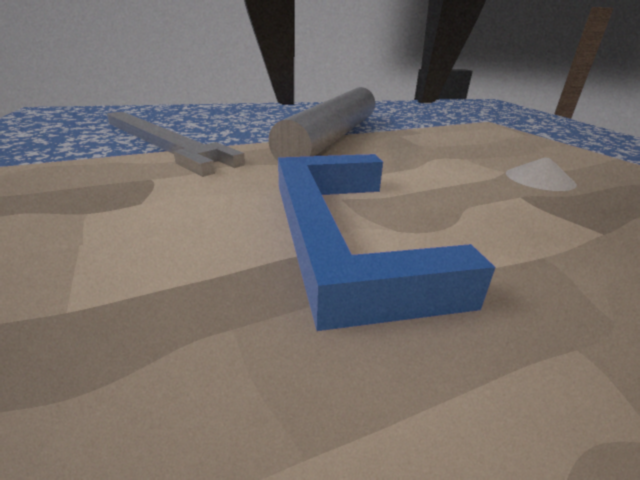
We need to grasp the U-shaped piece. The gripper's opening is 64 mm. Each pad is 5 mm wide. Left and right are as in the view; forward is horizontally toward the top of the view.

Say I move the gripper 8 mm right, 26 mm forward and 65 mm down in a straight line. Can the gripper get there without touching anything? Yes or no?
No
